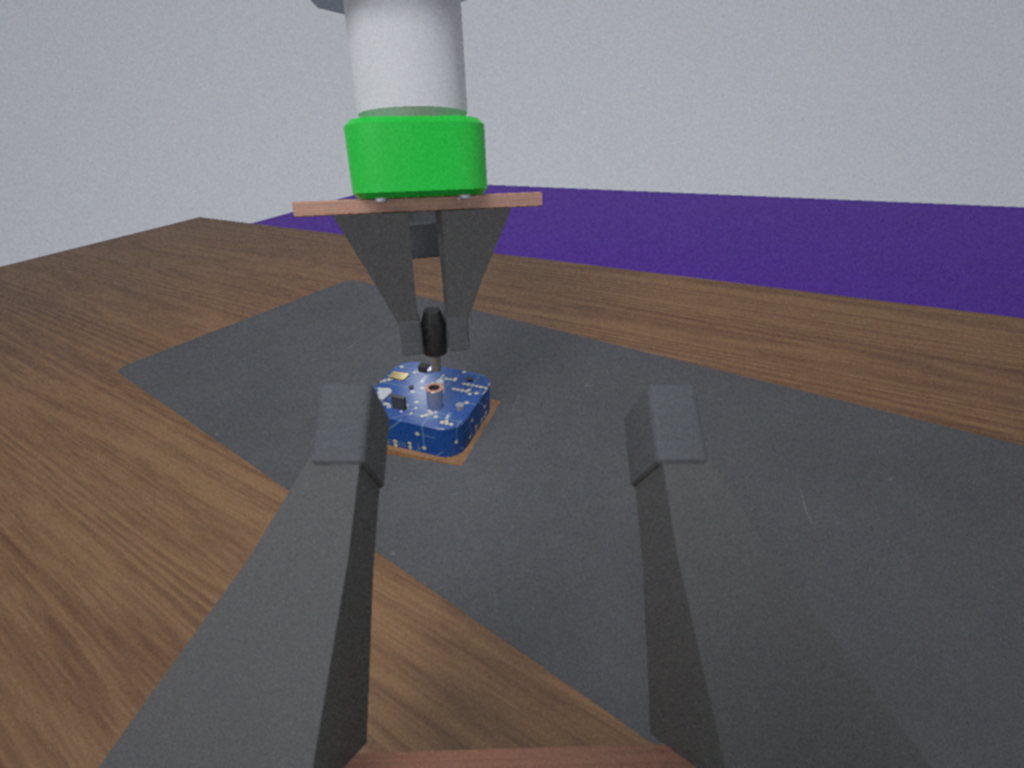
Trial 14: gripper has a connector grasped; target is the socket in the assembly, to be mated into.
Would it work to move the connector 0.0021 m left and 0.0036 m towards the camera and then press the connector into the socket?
Not yet. That move goes the wrong way. Shift the connector 0.0021 m left and 0.0036 m away from the camera. Then slide it straight in.
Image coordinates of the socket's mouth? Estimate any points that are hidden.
(434, 387)
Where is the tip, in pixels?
(436, 370)
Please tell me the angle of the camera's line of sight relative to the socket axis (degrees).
57
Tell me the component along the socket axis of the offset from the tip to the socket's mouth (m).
0.0124
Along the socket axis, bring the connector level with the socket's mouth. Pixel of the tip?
(438, 391)
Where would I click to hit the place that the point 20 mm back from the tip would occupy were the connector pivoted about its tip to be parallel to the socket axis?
(434, 335)
